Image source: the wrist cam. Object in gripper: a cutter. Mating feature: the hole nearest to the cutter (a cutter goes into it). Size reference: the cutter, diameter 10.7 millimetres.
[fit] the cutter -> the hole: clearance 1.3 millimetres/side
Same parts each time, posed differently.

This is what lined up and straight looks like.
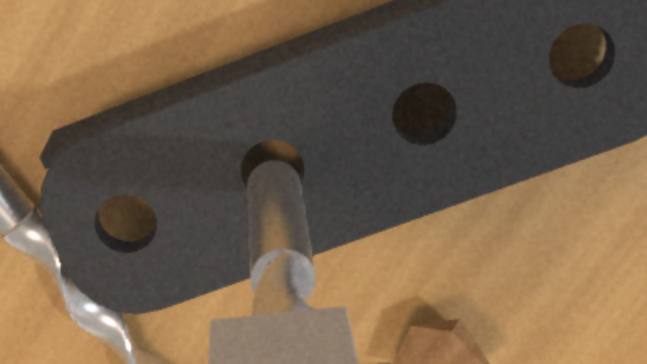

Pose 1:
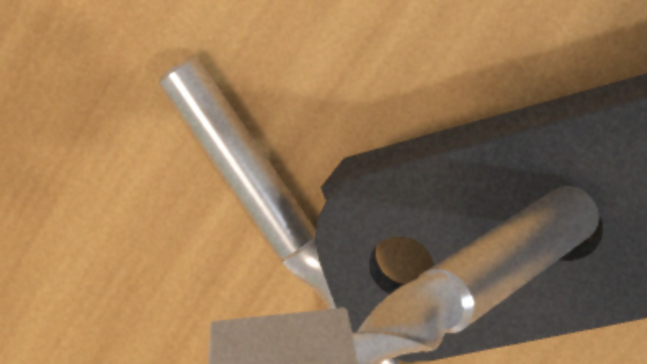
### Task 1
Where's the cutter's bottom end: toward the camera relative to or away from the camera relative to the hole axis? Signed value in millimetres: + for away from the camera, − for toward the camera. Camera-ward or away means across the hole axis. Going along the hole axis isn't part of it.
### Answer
-4.9
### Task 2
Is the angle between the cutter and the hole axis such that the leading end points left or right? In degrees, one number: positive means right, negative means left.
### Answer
20
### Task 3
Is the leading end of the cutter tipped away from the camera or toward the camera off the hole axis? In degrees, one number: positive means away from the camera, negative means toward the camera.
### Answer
-2
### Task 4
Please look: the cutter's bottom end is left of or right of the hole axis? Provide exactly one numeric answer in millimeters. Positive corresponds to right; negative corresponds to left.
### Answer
0.7
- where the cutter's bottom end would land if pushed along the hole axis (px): (574, 205)
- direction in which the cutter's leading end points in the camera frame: [0.63, -0.29, 0.72]

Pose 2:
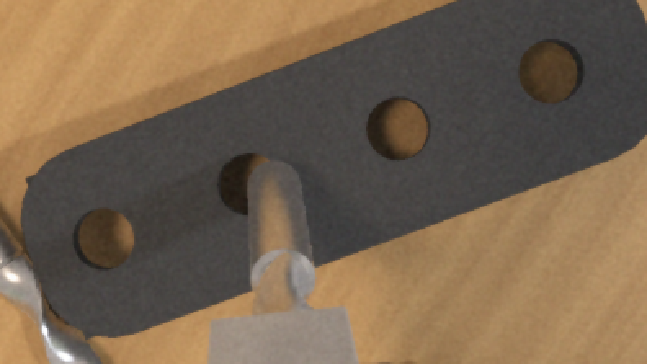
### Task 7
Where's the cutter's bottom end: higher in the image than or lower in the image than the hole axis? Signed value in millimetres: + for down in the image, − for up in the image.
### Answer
-0.2
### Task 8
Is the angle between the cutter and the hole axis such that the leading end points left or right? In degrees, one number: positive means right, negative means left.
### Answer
-4
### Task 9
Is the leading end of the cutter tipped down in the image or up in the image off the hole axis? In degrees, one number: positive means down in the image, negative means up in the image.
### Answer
-18
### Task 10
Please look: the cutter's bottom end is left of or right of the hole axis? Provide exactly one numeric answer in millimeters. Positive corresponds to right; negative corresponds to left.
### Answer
5.7
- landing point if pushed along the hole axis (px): (275, 183)
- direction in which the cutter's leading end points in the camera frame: [0.01, -0.34, 0.94]

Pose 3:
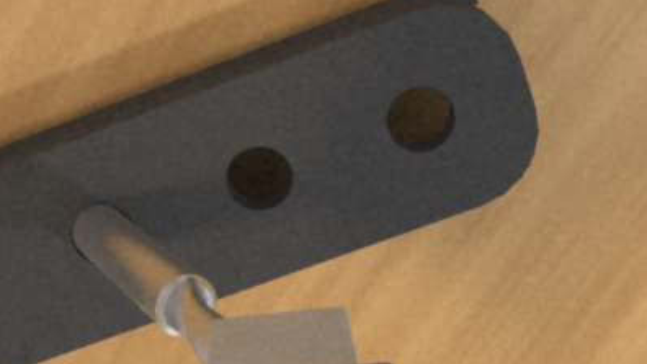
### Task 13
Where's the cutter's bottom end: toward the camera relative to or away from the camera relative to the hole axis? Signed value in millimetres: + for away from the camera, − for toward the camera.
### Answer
-1.7
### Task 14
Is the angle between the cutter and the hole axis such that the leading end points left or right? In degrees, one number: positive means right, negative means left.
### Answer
-21
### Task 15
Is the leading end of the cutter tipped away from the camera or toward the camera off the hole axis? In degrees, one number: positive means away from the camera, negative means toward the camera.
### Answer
12
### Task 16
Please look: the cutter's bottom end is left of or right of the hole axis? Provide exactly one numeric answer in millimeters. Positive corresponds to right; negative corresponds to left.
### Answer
-1.7
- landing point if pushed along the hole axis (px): (98, 226)
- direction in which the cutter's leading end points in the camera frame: [-0.39, -0.24, 0.89]

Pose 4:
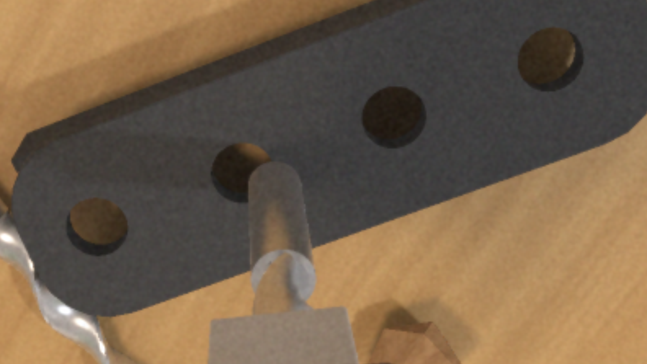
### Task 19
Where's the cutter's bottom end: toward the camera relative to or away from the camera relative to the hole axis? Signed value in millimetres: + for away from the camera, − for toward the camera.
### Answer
-0.2
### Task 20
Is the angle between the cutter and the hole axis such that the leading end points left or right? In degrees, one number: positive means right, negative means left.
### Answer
0
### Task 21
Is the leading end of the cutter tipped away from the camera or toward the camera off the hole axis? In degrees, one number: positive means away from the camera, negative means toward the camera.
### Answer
0
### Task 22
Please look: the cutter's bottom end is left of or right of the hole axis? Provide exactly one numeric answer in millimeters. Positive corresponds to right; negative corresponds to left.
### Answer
6.4
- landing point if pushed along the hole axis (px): (273, 170)
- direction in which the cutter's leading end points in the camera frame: [0.01, -0.34, 0.94]

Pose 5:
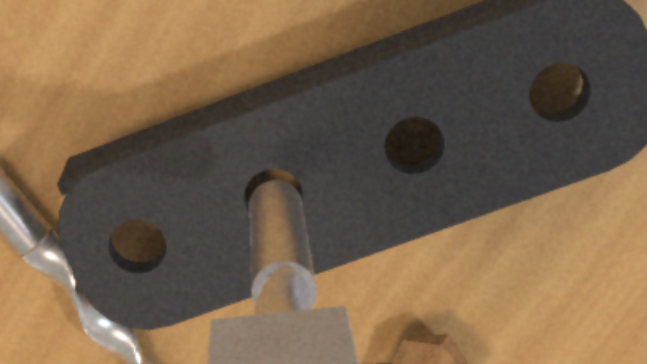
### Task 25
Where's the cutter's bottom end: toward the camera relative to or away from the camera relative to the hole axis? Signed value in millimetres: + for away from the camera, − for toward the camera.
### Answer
-7.6
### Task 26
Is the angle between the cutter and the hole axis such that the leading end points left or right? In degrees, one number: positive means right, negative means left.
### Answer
0
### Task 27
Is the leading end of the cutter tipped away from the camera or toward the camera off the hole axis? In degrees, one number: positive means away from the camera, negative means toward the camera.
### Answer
2
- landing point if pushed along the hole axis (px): (271, 165)
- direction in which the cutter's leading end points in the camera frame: [0.01, -0.30, 0.95]

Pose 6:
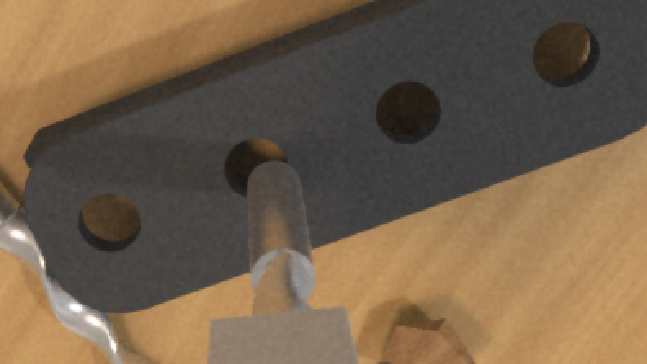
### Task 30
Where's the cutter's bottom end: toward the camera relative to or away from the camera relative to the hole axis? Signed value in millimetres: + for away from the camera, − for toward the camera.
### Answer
0.8
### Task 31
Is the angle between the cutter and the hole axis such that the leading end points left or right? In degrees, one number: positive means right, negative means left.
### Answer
0
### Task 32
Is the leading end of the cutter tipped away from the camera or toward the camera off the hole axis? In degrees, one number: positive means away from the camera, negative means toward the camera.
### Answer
0
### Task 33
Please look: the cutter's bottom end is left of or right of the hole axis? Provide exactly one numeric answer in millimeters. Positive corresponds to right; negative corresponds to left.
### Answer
3.4
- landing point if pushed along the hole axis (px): (272, 171)
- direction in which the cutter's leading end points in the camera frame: [0.01, -0.34, 0.94]

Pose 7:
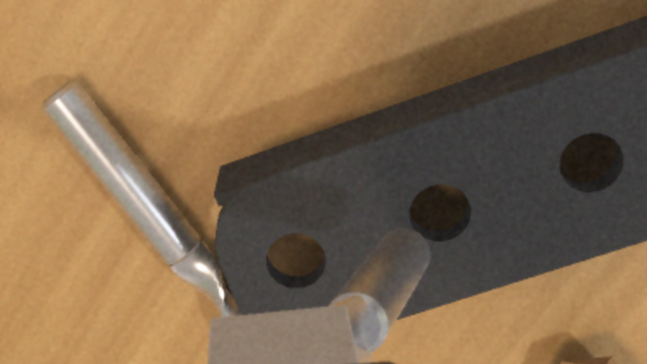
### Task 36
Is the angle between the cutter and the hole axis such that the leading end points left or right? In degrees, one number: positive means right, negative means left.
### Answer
11
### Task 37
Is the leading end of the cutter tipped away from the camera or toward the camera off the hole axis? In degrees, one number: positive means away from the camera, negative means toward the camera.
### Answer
11
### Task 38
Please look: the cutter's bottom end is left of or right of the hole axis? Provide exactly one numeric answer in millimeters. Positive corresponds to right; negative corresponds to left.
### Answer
-9.1
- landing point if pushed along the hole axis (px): (397, 215)
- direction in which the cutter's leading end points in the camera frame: [0.31, -0.21, 0.93]
